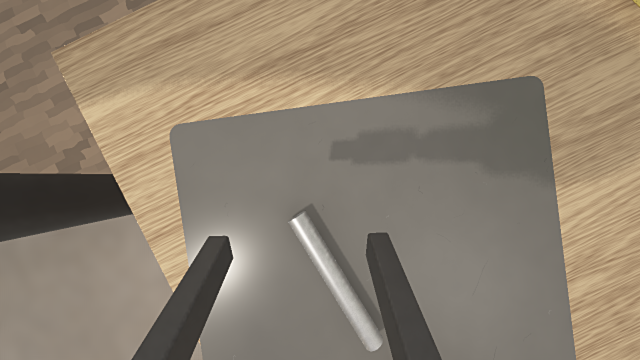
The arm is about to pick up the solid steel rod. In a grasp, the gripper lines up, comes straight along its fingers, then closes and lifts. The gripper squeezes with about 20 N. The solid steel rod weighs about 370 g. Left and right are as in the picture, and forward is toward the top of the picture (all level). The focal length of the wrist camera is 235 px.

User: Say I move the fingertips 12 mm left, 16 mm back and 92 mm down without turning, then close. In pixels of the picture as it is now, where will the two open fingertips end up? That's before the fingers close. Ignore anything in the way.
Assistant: [256, 232] and [332, 231]

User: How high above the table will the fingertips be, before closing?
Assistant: 30 mm

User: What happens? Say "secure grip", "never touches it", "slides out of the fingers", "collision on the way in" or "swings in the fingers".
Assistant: never touches it
